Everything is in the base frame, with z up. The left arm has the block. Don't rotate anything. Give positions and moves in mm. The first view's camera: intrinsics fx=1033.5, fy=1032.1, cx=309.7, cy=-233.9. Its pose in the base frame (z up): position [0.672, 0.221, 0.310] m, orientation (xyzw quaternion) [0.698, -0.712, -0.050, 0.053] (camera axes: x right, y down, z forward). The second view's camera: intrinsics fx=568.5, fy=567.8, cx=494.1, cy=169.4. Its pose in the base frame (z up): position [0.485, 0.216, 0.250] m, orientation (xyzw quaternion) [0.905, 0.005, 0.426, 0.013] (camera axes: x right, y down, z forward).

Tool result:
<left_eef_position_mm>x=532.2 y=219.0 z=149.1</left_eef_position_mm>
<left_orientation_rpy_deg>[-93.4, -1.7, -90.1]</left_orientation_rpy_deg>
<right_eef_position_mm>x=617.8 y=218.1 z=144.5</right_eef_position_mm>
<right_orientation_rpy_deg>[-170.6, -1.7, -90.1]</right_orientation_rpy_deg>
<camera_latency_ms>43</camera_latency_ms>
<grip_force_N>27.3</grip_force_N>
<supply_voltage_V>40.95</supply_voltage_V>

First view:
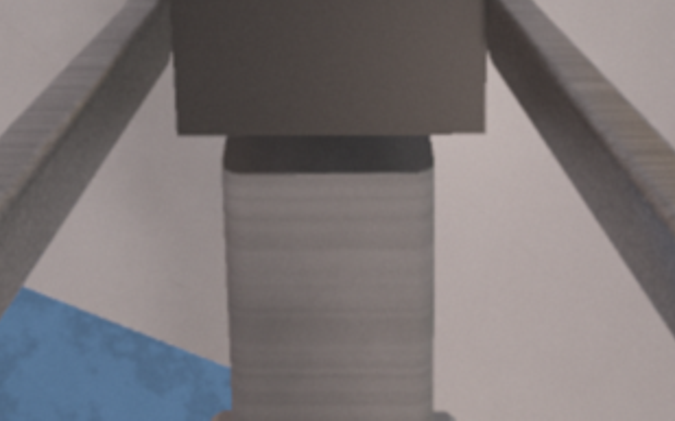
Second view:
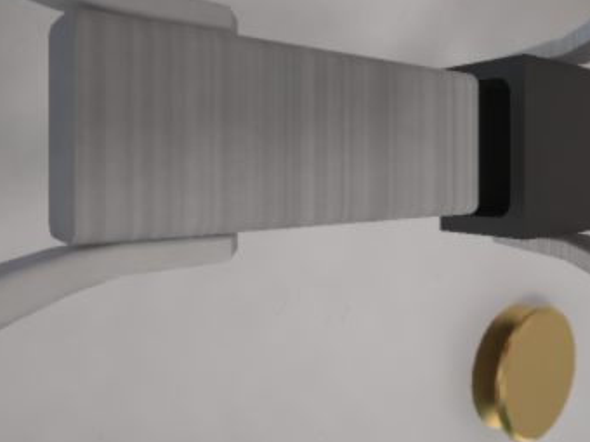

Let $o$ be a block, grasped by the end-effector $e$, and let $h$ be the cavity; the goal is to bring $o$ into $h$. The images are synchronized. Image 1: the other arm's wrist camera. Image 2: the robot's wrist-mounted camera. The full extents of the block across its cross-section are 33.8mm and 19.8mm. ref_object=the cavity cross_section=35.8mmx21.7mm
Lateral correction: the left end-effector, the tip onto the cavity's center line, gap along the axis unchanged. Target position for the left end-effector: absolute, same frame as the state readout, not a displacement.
x=532.2 y=218.4 z=149.1
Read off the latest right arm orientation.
[-170.6, -1.7, -90.1]
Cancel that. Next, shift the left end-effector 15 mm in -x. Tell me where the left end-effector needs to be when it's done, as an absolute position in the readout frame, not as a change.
x=517.2 y=219.0 z=149.1
